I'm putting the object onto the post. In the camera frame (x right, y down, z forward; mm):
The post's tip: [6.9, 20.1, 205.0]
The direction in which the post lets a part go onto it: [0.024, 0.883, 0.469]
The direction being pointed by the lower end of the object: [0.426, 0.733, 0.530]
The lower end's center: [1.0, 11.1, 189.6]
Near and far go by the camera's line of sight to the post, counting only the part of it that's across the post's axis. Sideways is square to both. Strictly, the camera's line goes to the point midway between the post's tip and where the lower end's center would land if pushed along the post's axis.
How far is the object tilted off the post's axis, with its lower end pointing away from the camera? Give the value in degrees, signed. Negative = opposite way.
8
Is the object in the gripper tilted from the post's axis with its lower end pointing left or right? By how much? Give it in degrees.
right, 24°
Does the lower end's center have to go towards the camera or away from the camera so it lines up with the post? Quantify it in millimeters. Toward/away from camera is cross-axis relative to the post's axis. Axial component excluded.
away, 9.4 mm
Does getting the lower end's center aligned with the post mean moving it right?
yes
